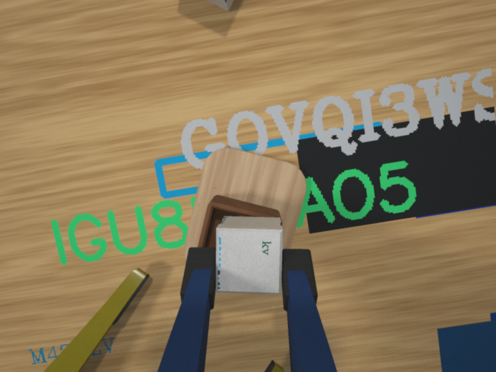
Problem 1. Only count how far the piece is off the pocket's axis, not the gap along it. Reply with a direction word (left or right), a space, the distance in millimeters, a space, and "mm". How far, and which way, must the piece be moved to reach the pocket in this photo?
left 5 mm

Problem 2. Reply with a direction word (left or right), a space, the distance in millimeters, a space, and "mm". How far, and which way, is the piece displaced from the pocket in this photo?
right 5 mm

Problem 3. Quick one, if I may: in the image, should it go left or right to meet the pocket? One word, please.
left

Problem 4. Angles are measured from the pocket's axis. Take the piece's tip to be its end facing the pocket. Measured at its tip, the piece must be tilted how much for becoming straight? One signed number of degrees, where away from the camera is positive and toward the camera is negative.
-2.5°

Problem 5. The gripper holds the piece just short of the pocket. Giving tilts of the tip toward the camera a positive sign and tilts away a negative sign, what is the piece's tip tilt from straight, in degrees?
-2.5°

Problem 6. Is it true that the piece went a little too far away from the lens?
No

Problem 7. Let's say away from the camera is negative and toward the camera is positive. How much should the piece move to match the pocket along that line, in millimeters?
-2 mm

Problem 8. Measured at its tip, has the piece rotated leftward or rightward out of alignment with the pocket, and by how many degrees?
Rightward, 1.5°

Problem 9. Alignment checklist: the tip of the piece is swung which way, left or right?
right

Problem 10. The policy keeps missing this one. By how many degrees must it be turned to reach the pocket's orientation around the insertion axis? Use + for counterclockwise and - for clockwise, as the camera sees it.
-13.2°

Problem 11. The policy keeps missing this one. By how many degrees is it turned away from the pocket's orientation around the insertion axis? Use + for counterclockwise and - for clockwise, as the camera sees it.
13.2°

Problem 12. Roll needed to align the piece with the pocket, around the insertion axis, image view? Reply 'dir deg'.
cw 13.2
